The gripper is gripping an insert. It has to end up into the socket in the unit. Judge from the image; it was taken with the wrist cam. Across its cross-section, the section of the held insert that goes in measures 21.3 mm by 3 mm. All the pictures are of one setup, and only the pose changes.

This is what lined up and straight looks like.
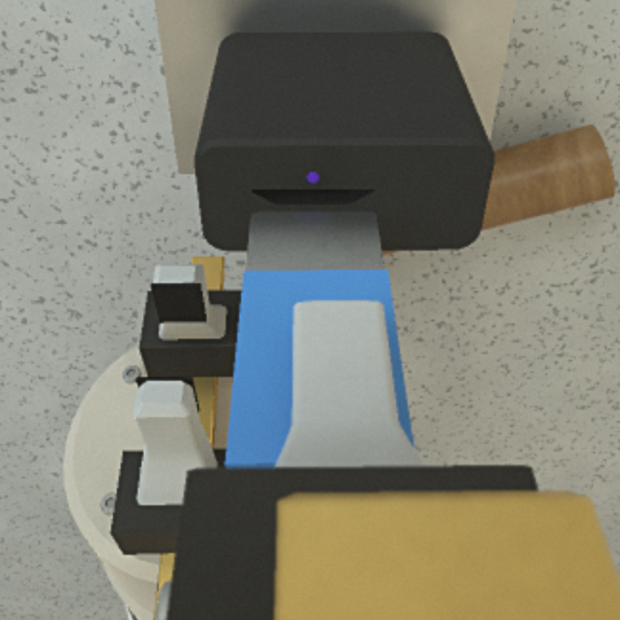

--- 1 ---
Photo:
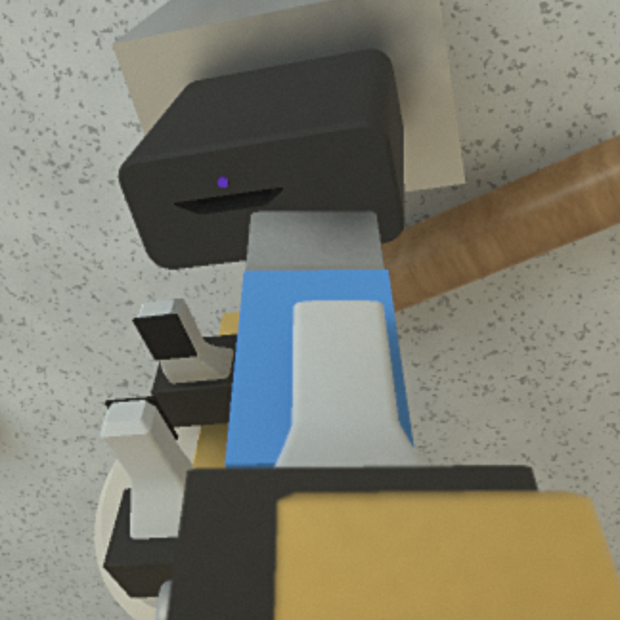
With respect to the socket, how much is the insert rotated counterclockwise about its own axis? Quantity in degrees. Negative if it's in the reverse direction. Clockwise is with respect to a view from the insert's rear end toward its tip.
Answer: -13.3
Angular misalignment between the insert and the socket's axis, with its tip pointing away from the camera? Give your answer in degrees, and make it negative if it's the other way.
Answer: -6.2
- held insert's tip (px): (313,217)
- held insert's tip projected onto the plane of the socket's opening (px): (319,191)
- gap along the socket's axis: 9.5 mm

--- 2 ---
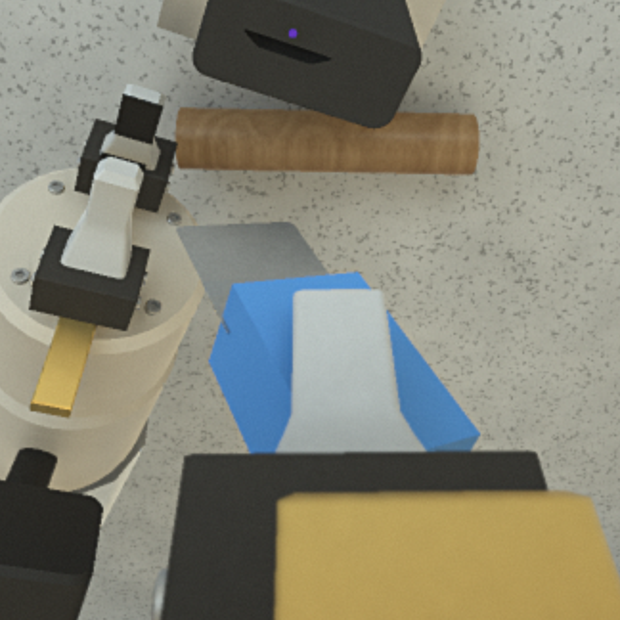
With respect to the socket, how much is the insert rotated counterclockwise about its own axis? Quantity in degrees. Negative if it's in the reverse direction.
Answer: 2.0
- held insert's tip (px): (234,230)
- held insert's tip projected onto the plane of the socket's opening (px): (256,63)
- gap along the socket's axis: 61.4 mm

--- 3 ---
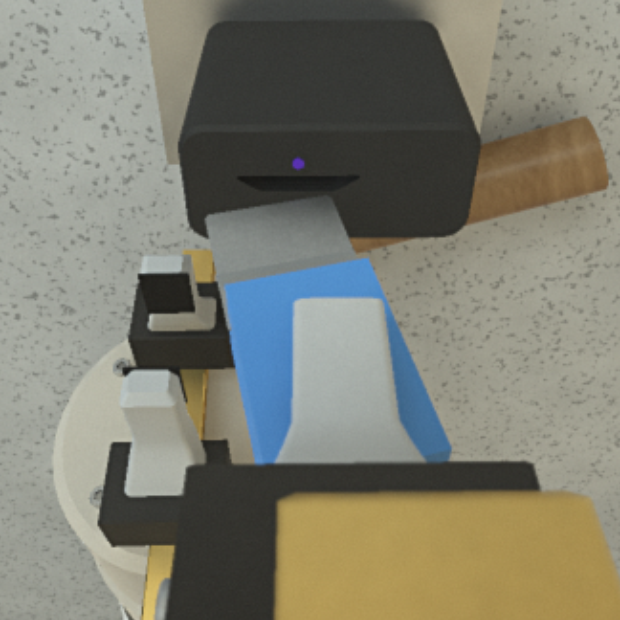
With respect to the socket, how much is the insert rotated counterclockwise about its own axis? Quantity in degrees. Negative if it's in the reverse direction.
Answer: -0.1
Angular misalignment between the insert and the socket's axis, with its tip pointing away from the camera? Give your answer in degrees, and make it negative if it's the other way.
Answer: -3.8
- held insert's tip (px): (268,211)
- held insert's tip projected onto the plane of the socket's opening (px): (270,181)
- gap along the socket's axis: 8.2 mm

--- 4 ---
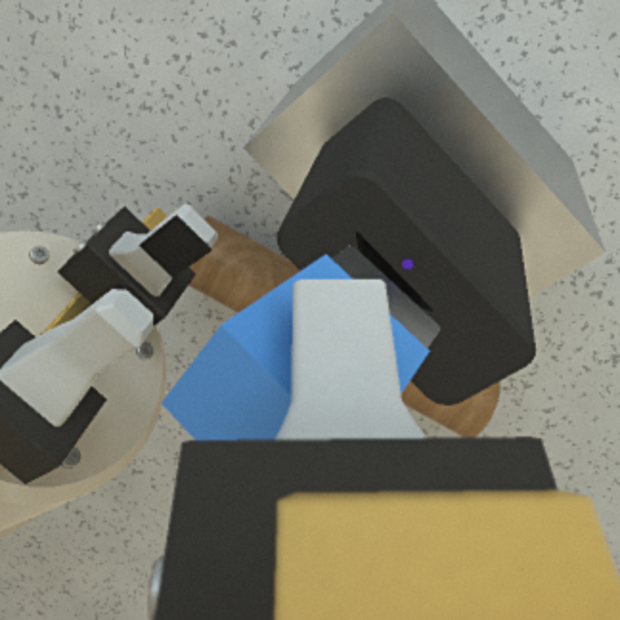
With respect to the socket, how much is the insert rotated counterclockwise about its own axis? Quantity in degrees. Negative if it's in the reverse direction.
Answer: 12.6
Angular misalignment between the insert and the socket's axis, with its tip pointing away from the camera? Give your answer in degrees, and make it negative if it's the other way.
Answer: 11.4
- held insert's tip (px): (390,290)
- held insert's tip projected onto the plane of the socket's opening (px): (395,267)
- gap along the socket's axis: 7.9 mm

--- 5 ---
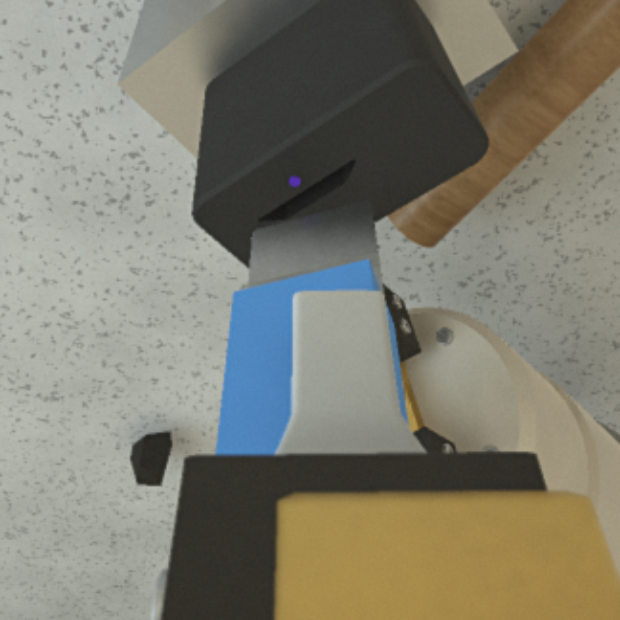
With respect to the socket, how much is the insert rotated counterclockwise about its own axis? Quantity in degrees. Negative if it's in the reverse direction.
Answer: -18.5
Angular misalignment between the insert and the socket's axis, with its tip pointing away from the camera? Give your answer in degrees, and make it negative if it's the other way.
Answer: 1.2
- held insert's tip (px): (313,220)
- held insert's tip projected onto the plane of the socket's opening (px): (310,195)
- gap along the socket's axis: 7.0 mm

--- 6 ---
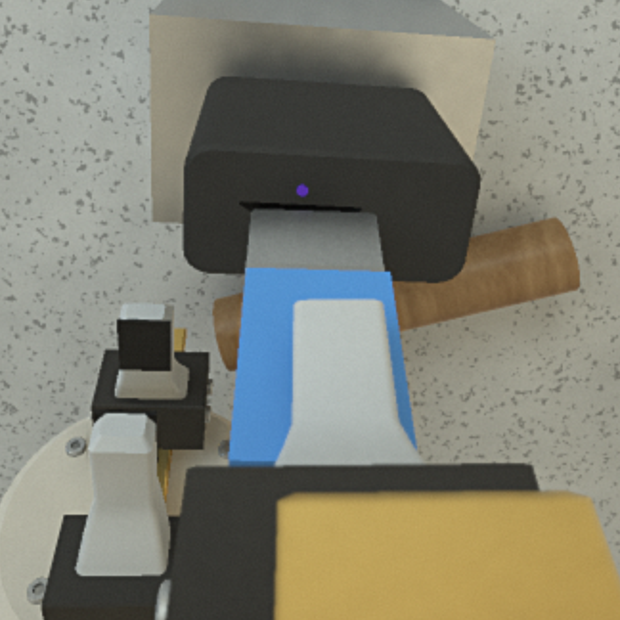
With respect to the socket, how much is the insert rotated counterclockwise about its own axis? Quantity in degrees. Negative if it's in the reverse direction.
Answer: 2.0
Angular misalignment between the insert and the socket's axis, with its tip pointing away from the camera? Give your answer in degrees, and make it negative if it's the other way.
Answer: -12.3
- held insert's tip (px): (313,217)
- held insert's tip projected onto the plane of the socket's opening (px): (312,207)
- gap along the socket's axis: 3.7 mm

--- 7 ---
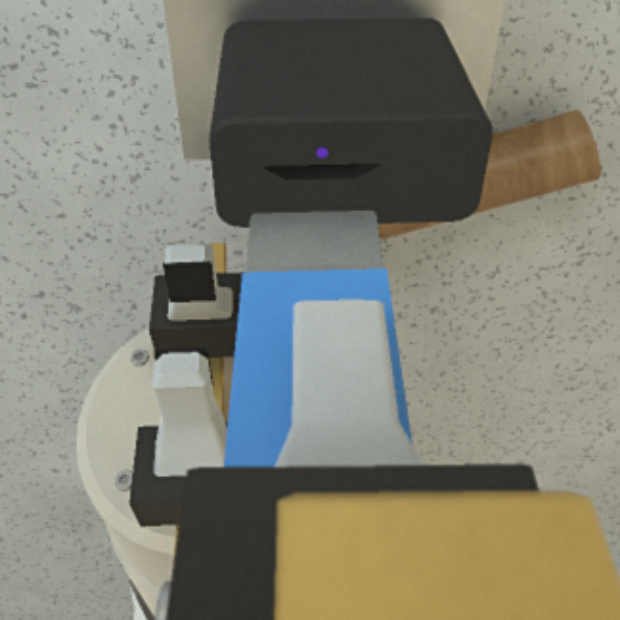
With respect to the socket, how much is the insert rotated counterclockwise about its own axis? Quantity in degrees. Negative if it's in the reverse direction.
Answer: 1.4
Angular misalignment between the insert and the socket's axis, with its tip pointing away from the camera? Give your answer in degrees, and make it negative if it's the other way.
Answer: -0.1
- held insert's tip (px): (313,218)
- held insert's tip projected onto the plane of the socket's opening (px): (310,171)
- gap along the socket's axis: 13.8 mm
